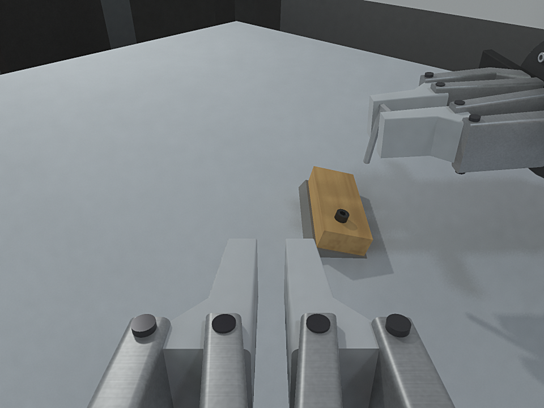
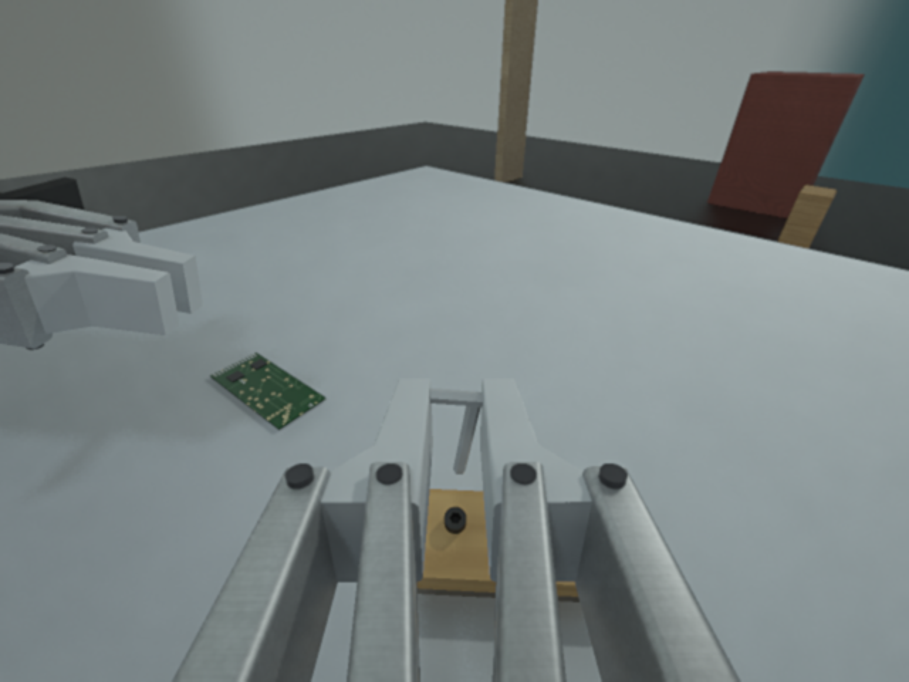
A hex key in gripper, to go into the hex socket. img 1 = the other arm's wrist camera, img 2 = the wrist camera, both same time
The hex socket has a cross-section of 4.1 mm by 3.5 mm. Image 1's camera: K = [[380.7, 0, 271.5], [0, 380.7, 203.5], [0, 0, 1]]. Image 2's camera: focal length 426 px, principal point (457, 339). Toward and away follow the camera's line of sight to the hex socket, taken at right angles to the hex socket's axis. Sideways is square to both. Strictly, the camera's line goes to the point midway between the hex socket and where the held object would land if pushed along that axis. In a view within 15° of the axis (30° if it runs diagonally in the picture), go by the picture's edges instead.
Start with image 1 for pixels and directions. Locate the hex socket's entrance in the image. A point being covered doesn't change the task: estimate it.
(343, 213)
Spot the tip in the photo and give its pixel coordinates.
(366, 162)
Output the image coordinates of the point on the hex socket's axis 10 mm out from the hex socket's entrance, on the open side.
(349, 200)
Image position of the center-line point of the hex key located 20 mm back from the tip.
(376, 127)
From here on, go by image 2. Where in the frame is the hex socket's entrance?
(455, 517)
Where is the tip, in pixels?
(459, 470)
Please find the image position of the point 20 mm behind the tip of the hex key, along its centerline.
(468, 426)
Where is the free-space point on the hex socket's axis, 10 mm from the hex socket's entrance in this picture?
(455, 505)
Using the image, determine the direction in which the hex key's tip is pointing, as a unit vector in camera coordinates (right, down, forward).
[-0.12, 0.75, 0.65]
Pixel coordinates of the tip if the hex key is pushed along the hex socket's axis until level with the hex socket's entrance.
(458, 518)
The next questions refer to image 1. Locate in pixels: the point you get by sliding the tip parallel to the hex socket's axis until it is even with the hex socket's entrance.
(343, 212)
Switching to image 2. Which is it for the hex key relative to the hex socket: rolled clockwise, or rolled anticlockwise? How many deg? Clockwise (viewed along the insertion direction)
Hard to tell from this view: somewhere between 22.0 deg clockwise and 10.0 deg anticlockwise. A closer look or another angle would help.
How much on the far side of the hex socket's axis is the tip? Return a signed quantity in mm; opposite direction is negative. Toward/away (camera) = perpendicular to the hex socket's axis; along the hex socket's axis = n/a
-0.4
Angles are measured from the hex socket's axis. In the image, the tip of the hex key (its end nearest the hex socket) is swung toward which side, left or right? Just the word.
left
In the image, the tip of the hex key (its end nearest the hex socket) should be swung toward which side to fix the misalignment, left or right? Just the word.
right
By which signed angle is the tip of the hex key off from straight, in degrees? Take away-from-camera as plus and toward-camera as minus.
-5.0°
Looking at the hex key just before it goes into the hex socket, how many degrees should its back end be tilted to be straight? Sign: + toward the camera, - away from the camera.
+5.0°
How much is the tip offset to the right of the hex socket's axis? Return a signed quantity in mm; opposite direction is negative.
1.2
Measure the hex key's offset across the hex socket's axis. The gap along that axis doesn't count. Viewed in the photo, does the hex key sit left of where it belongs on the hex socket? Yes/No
No
